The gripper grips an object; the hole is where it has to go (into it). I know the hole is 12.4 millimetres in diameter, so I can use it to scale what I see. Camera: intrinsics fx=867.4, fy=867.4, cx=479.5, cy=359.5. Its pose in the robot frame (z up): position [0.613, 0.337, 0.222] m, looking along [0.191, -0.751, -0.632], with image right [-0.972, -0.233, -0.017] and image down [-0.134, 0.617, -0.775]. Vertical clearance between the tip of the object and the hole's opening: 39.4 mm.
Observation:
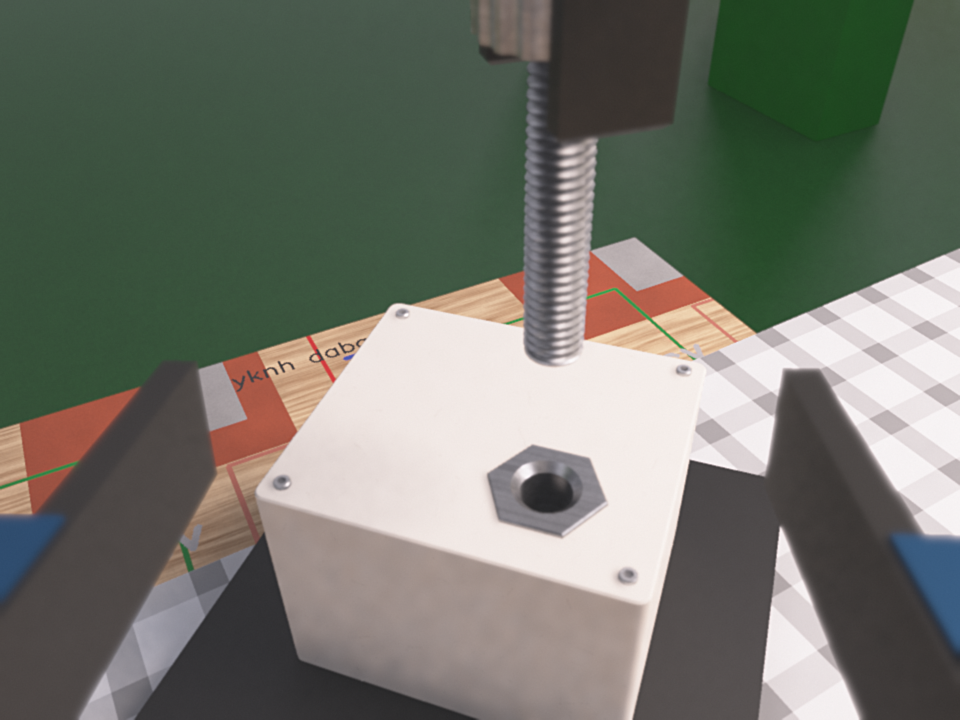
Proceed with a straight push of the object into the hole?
Yes. It's lined up and straight, so slide it straight in.

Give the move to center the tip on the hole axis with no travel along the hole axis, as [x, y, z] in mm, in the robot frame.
[0.0, 0.0, 0.0]

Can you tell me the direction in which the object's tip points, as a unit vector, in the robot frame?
[0.00, -0.01, -1.00]

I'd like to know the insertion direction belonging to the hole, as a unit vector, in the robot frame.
[0.00, 0.00, -1.00]
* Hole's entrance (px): [546, 486]
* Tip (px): [552, 349]
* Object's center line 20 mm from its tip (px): [556, 264]
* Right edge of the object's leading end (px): [582, 351]
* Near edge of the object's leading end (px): [552, 368]
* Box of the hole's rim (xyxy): [519, 466, 573, 507]
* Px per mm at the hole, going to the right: 4.4
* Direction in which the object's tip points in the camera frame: [0.02, 0.77, 0.64]
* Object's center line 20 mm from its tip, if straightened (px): [556, 264]
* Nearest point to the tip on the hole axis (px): [552, 349]
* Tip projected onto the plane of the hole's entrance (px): [546, 486]
